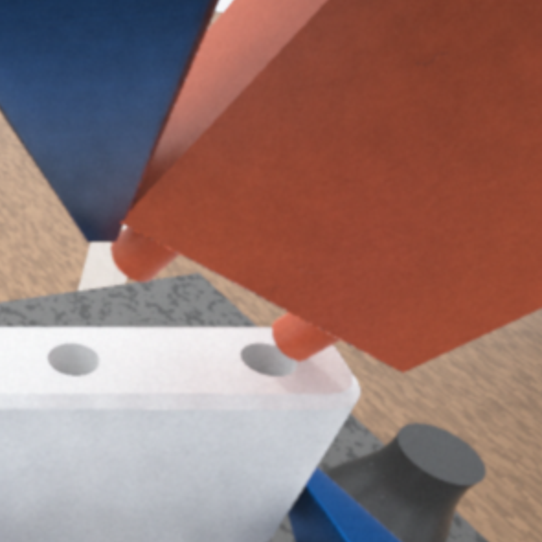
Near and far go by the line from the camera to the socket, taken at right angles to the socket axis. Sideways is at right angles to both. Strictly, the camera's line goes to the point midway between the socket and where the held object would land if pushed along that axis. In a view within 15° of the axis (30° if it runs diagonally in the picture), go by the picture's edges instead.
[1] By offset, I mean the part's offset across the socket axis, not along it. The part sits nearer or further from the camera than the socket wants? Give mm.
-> Further, 2.4 mm.
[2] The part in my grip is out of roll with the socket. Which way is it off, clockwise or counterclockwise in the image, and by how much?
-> Clockwise, by 3°.
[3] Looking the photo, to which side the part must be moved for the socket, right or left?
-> Left
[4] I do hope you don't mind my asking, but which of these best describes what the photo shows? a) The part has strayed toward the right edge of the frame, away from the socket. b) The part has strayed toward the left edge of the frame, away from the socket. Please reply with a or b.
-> a
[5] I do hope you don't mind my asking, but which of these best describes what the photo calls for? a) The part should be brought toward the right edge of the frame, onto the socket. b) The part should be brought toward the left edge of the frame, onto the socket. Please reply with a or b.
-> b
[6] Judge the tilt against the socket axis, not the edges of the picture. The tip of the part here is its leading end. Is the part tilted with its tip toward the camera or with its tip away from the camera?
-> It's tilted 4° with its tip away from the camera.
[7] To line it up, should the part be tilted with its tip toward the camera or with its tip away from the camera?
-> Tilt it 4° with its tip toward the camera.
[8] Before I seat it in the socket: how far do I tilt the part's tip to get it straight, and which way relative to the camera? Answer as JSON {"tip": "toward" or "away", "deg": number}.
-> {"tip": "toward", "deg": 4}
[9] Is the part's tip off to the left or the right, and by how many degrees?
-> The left, 31°
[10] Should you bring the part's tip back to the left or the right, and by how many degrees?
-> The right, 31°
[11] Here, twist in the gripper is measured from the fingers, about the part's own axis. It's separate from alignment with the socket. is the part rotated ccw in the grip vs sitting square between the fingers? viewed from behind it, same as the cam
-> no
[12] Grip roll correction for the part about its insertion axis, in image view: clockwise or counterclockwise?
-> counterclockwise
